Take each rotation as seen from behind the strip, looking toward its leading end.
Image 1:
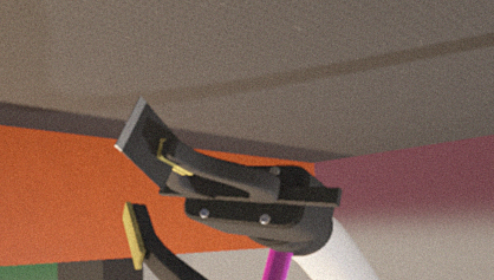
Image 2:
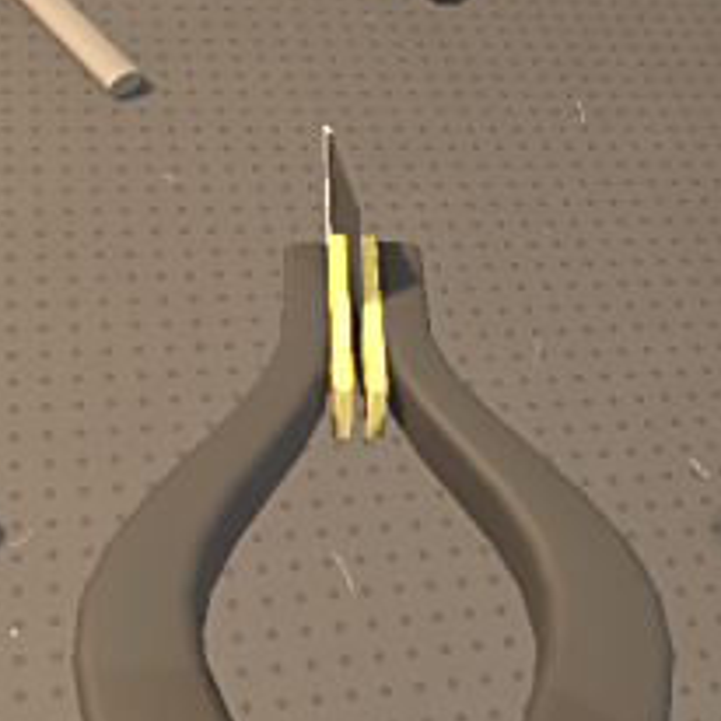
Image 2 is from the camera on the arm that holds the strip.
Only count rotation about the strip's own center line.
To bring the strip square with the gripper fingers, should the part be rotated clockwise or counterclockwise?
Clockwise
